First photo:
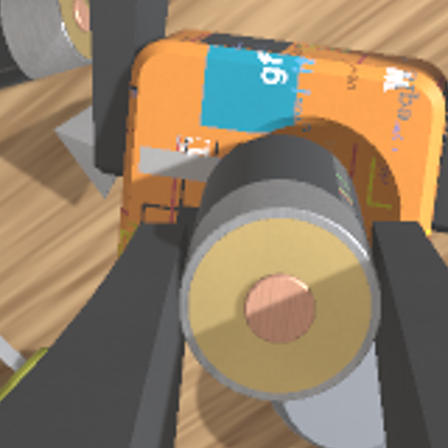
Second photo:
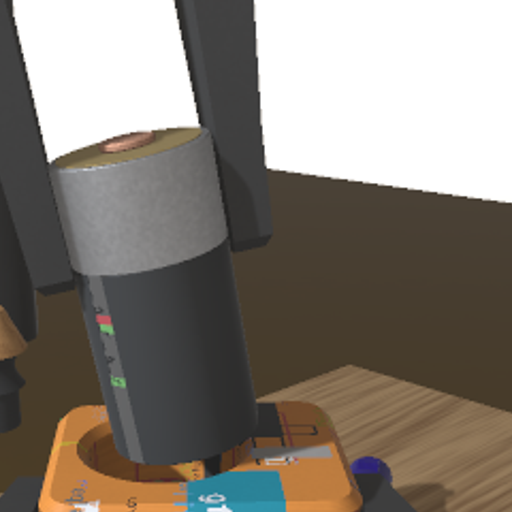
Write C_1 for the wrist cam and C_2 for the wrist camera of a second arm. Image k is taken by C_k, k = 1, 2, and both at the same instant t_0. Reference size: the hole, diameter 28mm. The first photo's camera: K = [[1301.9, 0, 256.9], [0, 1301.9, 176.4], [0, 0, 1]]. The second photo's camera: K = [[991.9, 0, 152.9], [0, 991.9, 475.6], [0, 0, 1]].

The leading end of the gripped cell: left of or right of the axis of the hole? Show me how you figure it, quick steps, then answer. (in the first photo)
Tip at (279, 211), hole at (306, 209)
Gap along the axis ≈ 2.2 mm
Pushed straight in, it lands at (281, 207)
Its miss has a component of 24.6 px left
Scale that way ≈ 5.94 px/mm
Offset = 24.6 / 5.94 = 4.1 mm
=> left
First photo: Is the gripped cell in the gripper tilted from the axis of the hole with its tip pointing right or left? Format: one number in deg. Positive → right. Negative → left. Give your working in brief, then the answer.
Tip at (279, 211)
50 mm back along its center line: (279, 307)
If it were straight, that would be at (211, 308)
The difference has a component of 67.5 px right
At about 7.68 px/mm, that's 67.5 / 7.68 = 8.8 mm
Its back end leans asin(8.8 / 50) = 10° that way, so its tip points left
=> -10
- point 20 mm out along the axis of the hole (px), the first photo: (285, 241)
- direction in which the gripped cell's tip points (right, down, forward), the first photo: [0.02, -0.22, 0.98]
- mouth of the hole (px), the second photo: (164, 444)
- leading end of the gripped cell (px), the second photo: (186, 431)
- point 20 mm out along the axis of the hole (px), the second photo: (161, 337)
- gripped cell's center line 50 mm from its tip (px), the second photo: (127, 146)
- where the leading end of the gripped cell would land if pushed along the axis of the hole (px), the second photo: (186, 443)
